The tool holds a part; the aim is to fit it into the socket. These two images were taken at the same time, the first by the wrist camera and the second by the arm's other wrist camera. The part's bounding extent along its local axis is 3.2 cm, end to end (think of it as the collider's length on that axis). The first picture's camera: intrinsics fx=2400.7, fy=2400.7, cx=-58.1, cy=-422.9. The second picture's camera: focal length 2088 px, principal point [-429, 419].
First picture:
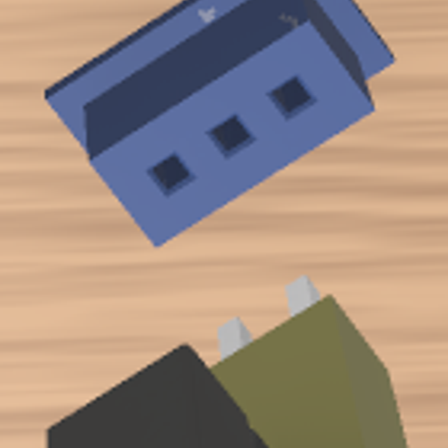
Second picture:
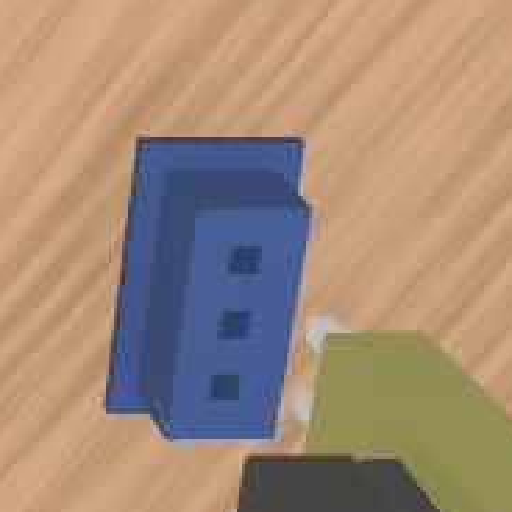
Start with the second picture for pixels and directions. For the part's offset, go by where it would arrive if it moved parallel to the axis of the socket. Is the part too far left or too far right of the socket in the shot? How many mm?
Left, 1.8 mm
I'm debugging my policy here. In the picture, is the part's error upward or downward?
Upward
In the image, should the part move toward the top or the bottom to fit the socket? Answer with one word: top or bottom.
bottom
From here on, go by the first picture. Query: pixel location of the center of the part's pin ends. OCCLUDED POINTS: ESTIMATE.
[234, 331]
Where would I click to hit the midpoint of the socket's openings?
[231, 135]
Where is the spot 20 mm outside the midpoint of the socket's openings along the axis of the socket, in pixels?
[263, 291]
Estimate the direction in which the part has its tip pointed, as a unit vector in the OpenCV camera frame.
[0.04, -0.24, 0.97]
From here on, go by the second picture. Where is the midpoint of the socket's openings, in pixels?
[237, 327]
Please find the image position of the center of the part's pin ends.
[306, 400]
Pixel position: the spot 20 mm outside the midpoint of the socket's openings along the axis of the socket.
[330, 452]
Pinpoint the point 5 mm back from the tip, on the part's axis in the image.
[335, 434]
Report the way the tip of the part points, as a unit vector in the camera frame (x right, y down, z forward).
[-0.05, -0.44, 0.90]
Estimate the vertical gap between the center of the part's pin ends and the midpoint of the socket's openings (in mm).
19.0 mm
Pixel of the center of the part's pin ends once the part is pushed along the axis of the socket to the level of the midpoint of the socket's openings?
[219, 285]
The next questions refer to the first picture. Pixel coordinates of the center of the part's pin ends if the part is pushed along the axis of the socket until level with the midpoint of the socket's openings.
[206, 179]
